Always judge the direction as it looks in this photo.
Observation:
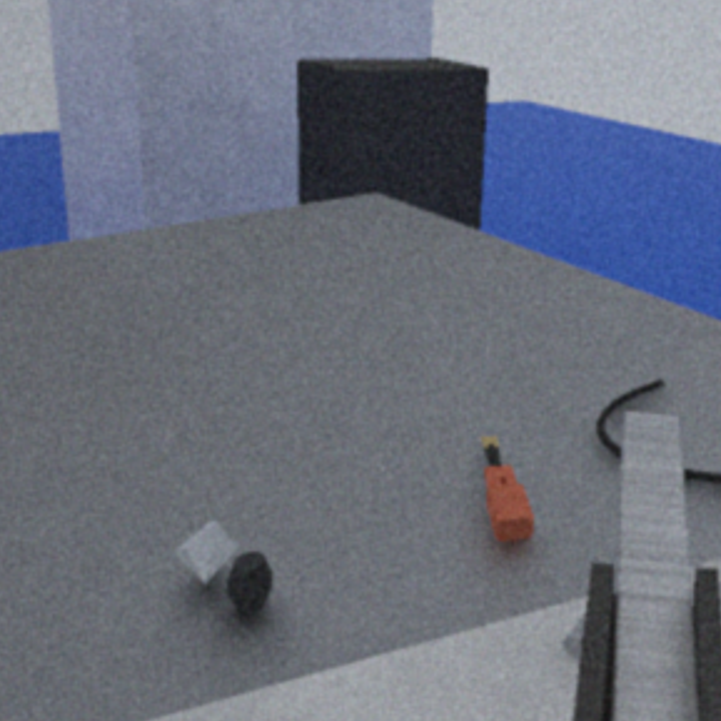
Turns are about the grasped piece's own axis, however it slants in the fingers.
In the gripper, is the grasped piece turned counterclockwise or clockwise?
clockwise
